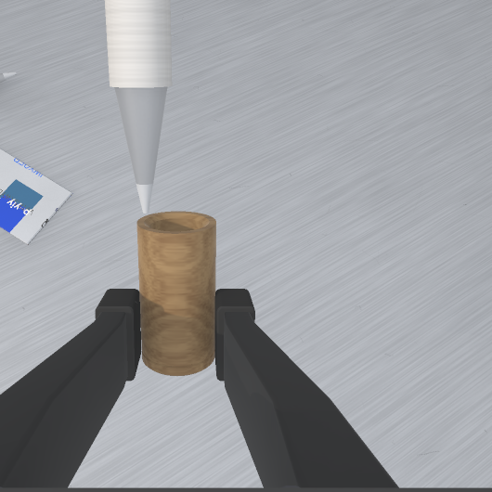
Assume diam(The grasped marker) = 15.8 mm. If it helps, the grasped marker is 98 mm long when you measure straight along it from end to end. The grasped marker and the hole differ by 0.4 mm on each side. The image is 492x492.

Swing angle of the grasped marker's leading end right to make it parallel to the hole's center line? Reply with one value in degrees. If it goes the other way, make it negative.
0
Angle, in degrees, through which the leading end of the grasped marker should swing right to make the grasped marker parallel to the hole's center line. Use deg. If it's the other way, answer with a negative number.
0
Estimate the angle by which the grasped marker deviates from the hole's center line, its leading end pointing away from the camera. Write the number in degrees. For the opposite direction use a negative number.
+1
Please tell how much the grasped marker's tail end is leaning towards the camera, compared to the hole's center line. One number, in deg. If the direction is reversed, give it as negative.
+1
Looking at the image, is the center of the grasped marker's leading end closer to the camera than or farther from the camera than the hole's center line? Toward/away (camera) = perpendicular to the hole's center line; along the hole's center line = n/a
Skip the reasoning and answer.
Closer
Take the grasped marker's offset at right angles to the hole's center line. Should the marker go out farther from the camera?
Yes
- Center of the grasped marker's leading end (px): (145, 212)
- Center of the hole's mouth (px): (176, 221)
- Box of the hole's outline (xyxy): [148, 214, 204, 229]
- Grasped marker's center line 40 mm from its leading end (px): (139, 58)
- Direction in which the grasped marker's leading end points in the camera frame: [0.00, 0.94, 0.33]
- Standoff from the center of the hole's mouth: 5.5 mm
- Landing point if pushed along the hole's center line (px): (146, 231)
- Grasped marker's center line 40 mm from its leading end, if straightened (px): (140, 58)
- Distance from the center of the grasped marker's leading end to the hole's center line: 12.8 mm
